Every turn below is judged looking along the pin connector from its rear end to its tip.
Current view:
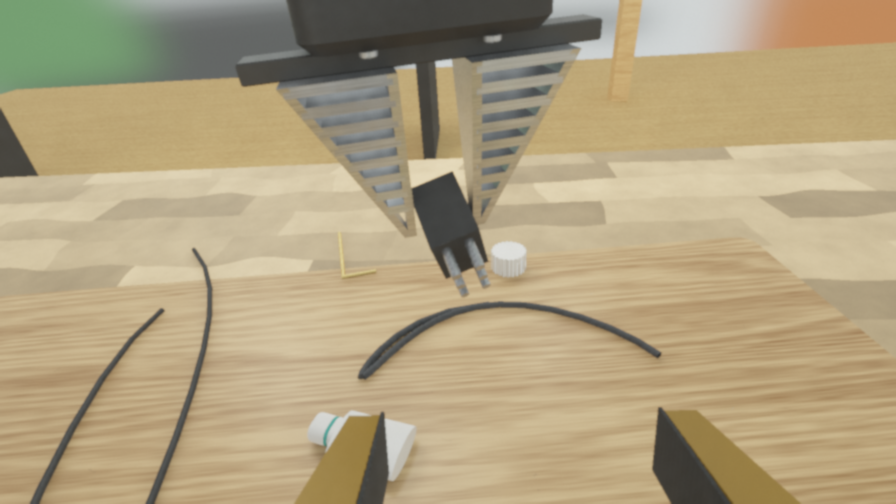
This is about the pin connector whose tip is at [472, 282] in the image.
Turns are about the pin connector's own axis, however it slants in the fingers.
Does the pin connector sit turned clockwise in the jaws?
Yes
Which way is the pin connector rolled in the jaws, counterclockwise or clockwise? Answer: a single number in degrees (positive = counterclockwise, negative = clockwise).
-13.0
